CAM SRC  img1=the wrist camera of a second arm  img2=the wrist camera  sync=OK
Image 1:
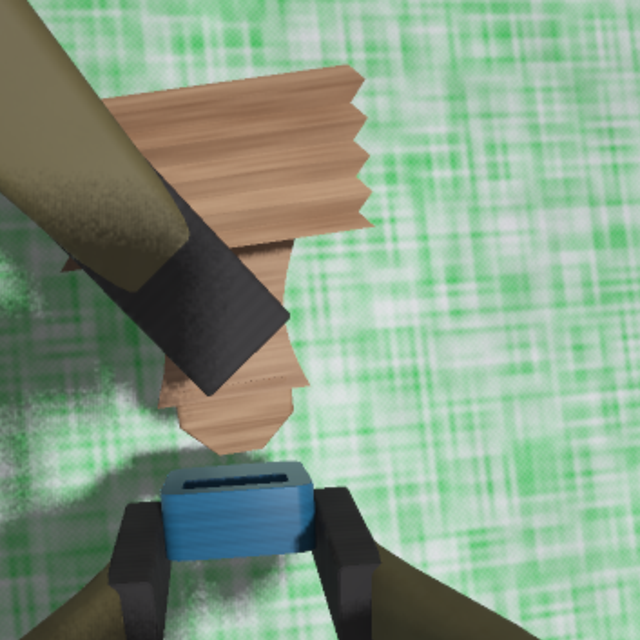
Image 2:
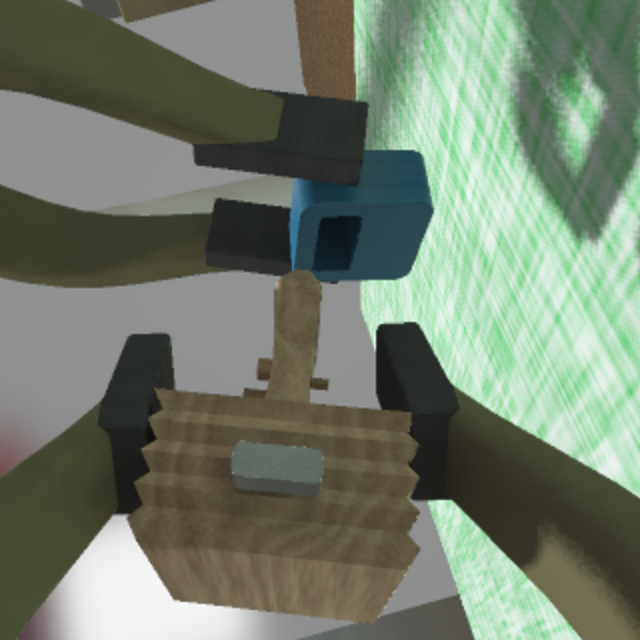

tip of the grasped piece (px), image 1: (240, 449)
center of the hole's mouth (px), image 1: (235, 481)
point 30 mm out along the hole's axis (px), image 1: (226, 363)
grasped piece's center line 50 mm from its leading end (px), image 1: (210, 231)
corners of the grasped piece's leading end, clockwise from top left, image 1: (217, 449), (261, 443), (263, 448), (218, 455)
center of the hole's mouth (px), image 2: (336, 245)
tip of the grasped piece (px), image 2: (301, 281)
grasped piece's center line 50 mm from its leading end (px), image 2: (282, 471)
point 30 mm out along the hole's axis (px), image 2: (347, 349)
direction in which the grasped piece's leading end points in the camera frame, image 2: [0.11, -0.81, 0.58]
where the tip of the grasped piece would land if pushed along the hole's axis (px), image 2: (299, 249)
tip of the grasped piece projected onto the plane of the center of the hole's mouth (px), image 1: (243, 489)

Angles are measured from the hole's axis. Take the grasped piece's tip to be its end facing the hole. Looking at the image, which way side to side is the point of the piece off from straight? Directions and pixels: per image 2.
Right

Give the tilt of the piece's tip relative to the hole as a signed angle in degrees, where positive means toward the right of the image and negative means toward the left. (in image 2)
+8°

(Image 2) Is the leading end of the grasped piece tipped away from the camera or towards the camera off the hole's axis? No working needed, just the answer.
away

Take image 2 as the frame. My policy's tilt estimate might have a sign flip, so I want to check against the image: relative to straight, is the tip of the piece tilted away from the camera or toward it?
The tip is tilted away from the camera.

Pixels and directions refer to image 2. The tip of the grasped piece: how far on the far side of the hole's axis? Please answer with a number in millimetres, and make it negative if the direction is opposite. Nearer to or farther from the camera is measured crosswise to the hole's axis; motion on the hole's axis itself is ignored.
0.5

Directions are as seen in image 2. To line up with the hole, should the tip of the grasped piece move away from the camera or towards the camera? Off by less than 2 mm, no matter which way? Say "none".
none
